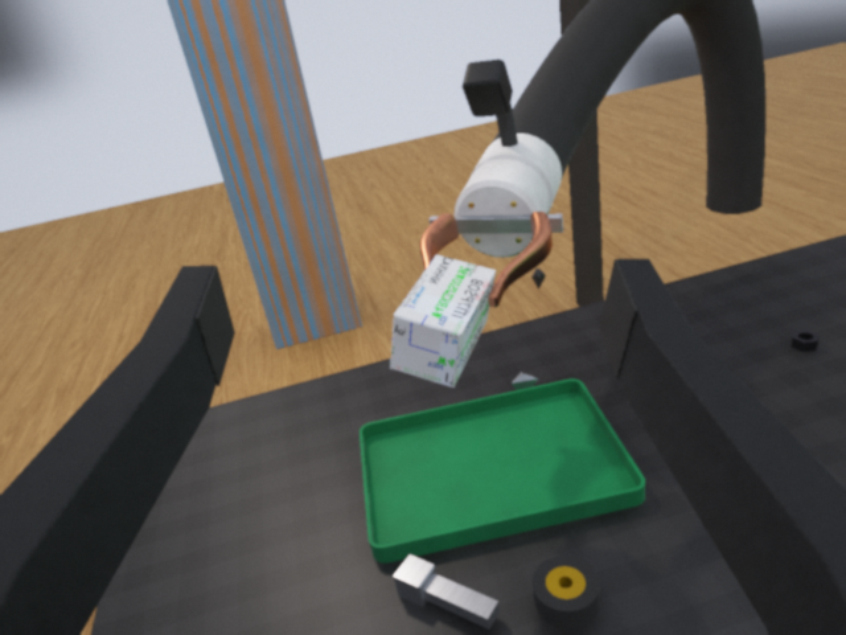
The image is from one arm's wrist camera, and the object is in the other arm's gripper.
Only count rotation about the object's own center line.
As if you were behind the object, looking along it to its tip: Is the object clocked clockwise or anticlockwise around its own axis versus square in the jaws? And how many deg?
anticlockwise, 16°
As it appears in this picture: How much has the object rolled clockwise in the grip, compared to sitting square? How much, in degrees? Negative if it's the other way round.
16
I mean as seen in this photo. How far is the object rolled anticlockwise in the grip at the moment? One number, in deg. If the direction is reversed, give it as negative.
-16
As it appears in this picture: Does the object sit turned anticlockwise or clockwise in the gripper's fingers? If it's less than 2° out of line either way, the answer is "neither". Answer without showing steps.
clockwise
